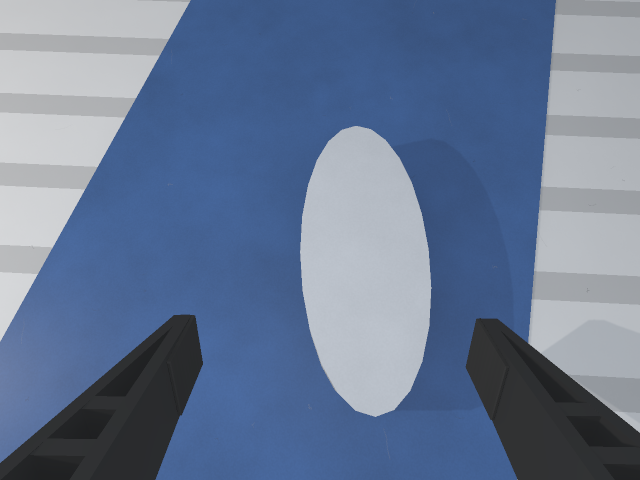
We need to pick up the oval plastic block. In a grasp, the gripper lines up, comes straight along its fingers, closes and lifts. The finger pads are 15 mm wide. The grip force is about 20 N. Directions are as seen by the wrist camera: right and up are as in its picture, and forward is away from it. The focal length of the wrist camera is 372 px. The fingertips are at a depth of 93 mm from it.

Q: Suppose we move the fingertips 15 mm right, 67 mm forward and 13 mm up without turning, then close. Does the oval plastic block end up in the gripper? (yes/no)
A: yes
